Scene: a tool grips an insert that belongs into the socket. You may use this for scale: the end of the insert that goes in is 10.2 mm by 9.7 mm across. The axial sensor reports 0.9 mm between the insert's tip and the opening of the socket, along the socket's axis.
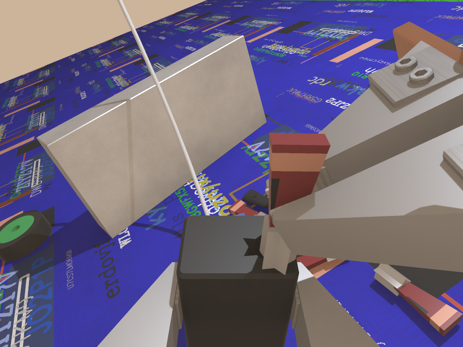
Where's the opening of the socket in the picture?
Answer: [259, 246]
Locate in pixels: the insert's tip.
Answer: [276, 260]
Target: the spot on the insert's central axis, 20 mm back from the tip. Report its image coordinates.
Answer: [286, 206]
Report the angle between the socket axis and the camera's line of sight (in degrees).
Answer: 41
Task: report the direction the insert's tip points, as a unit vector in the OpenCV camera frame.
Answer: [-0.04, 0.80, 0.60]
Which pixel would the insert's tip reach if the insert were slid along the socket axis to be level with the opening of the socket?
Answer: [275, 262]
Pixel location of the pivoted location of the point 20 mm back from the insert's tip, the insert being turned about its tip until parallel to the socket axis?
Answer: [283, 206]
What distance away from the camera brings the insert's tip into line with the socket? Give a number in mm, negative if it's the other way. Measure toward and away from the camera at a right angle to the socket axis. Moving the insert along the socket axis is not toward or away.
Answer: 5
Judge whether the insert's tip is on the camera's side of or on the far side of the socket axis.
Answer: Camera's side
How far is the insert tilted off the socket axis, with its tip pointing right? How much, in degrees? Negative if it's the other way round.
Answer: -2
